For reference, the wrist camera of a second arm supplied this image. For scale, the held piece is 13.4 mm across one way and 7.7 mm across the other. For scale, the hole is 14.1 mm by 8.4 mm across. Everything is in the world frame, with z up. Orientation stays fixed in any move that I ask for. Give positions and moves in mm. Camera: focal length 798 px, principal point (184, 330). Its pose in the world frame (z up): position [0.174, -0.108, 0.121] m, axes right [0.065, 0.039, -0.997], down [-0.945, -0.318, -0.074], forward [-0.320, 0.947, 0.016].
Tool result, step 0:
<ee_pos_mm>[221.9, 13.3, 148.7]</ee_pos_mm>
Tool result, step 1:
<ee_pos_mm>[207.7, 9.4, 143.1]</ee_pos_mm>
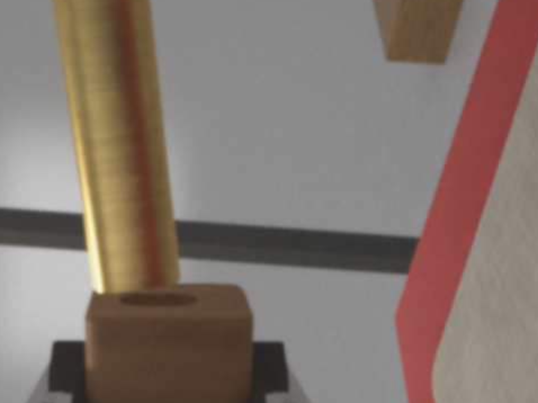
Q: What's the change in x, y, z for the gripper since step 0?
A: [-14.2, -3.9, -5.6]

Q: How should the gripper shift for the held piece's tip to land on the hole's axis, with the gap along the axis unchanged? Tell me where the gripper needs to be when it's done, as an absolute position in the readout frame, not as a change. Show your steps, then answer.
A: Now at [207.7, 9.4, 143.1]
Move by [0.1, 18.5, -2.0]
x: 207.7 + 0.1 = 207.8
y: 9.4 + 18.5 = 27.9
z: 143.1 - 2.0 = 141.1
Final answer: [207.8, 27.9, 141.1]
